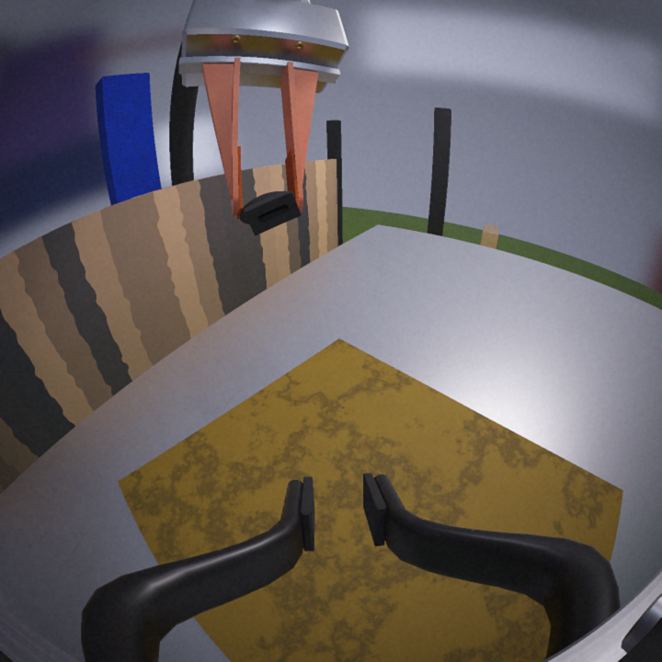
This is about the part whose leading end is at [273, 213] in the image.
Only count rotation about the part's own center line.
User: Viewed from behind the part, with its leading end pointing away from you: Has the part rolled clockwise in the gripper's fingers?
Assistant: Yes
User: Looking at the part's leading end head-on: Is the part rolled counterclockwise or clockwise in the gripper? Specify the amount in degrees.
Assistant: 24° counterclockwise
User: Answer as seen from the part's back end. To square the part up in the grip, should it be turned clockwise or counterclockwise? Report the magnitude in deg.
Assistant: 24° counterclockwise
